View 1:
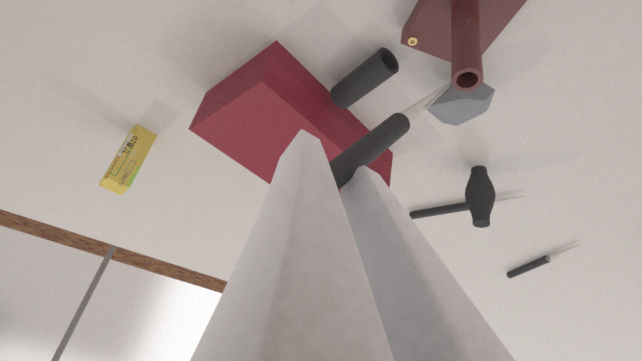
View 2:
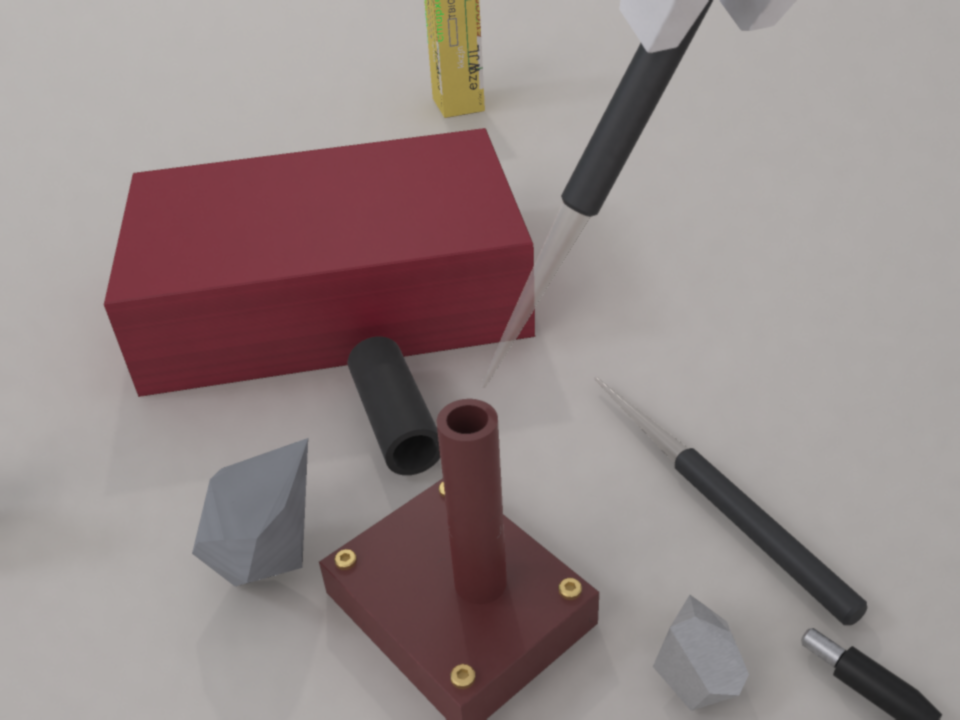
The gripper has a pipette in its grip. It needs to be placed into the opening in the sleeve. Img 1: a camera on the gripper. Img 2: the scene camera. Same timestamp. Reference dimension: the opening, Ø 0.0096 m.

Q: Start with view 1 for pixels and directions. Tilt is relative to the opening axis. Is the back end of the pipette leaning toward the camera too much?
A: Yes
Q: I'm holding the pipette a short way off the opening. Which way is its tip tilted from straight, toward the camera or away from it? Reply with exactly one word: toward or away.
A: away
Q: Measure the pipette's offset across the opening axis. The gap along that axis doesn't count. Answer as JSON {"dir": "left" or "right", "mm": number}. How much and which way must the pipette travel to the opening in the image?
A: {"dir": "right", "mm": 8}
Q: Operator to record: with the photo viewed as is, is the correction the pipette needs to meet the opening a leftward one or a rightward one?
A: Rightward
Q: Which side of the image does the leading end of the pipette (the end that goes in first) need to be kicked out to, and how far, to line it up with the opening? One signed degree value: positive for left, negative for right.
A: 21.6°
